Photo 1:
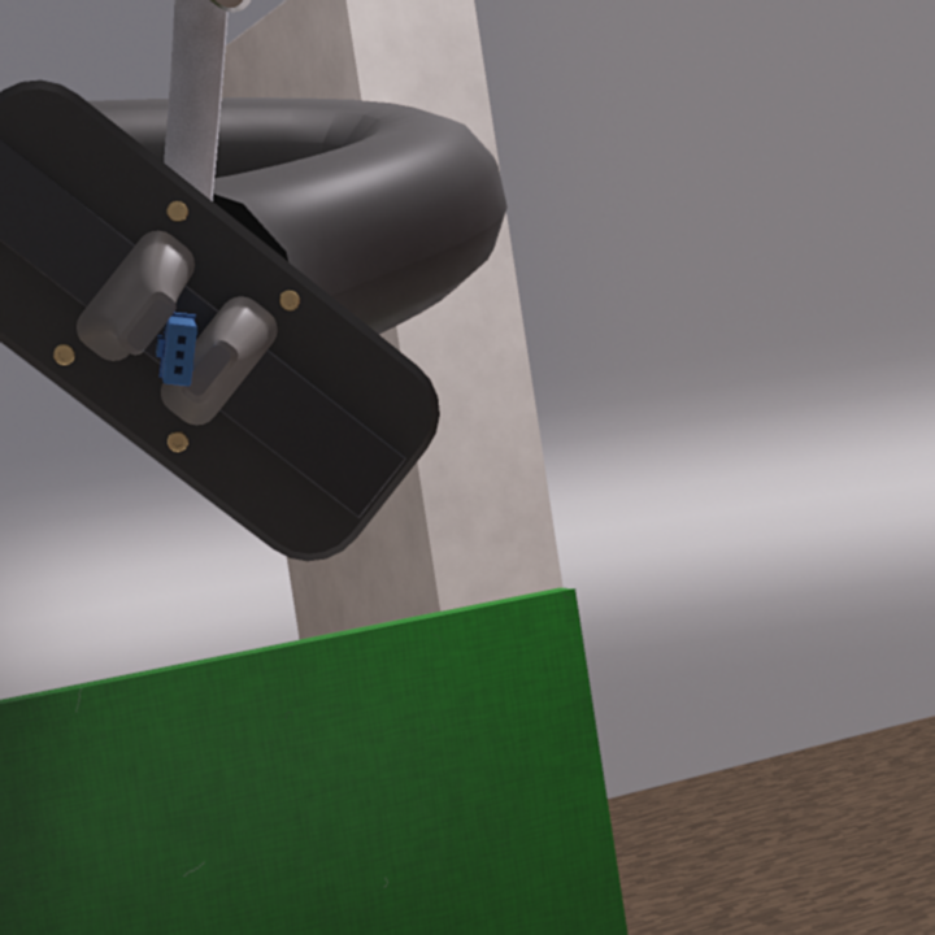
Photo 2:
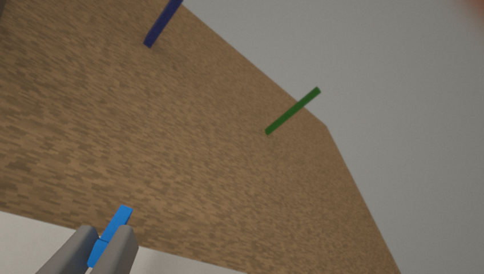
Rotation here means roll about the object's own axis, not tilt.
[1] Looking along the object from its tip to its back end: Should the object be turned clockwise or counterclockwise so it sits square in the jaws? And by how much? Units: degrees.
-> clockwise, 32°

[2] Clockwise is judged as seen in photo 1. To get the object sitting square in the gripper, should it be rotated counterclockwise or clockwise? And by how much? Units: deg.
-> clockwise, 32°

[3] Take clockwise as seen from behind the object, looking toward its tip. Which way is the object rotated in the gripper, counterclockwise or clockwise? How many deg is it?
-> clockwise, 32°
